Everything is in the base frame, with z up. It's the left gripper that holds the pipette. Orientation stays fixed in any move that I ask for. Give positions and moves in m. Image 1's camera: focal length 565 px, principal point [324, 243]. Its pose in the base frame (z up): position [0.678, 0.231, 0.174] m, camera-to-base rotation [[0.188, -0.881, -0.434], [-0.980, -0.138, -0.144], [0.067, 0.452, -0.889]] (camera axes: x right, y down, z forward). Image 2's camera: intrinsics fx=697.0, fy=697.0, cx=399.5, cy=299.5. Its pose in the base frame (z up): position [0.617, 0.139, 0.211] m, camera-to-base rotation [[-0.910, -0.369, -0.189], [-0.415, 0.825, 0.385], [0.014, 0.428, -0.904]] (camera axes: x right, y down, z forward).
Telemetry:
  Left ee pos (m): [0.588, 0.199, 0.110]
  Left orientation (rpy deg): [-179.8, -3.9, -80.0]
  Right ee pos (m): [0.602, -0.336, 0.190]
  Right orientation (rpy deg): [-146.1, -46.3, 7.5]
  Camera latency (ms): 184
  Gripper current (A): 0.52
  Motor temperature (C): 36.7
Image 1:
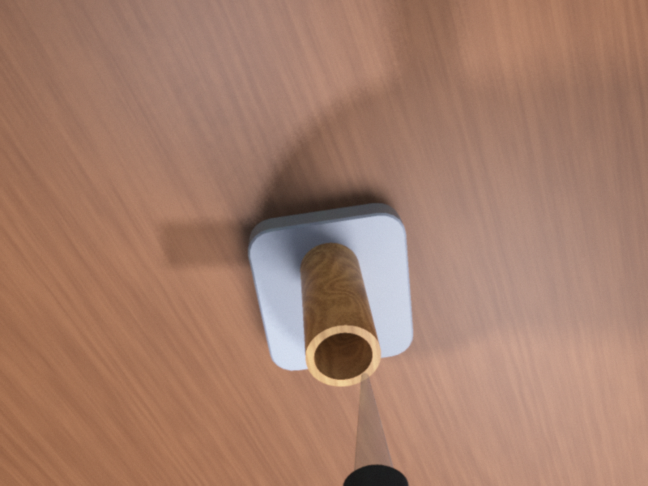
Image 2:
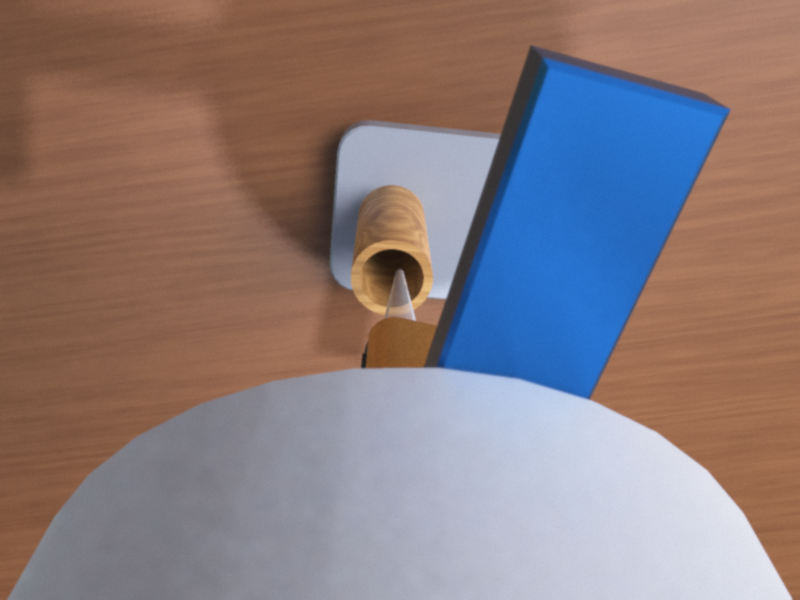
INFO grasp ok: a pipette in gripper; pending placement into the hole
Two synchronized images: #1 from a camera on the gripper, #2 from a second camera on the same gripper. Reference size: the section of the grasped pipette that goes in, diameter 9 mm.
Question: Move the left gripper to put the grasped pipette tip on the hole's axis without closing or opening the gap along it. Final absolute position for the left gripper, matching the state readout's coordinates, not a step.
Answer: [0.588, 0.204, 0.110]
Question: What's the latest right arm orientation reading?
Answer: [-146.1, -46.3, 7.5]
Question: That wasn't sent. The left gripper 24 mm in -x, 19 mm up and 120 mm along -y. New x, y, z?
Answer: [0.564, 0.079, 0.129]
